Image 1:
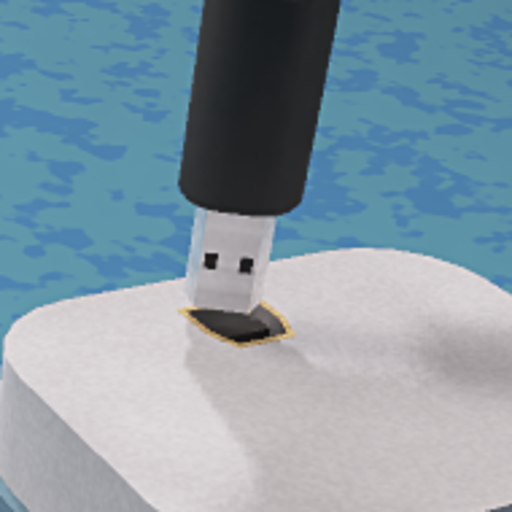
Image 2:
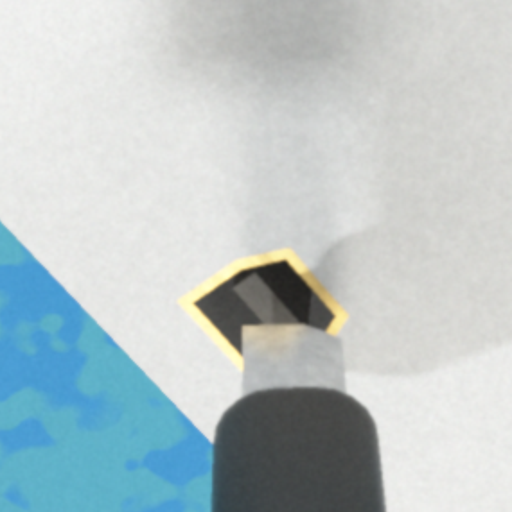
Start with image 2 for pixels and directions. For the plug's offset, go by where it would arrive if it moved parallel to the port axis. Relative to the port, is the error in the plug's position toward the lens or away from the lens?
Away from the lens
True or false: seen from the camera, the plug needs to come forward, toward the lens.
True
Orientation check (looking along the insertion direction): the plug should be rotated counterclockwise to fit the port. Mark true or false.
True
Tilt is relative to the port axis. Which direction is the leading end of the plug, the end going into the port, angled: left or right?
left
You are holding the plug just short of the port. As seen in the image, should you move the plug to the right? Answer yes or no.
No
